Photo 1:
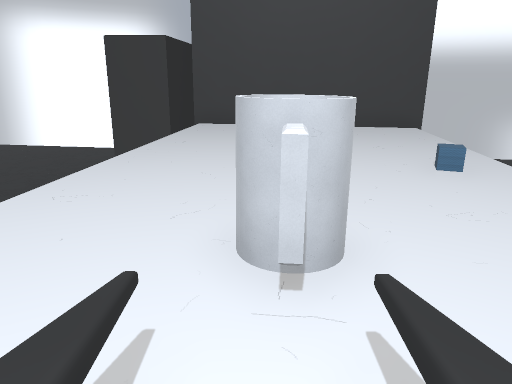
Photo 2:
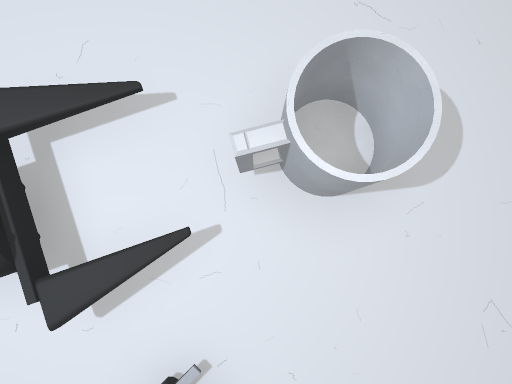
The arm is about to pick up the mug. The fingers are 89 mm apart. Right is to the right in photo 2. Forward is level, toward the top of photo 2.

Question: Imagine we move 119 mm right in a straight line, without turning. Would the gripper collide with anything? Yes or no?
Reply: Yes
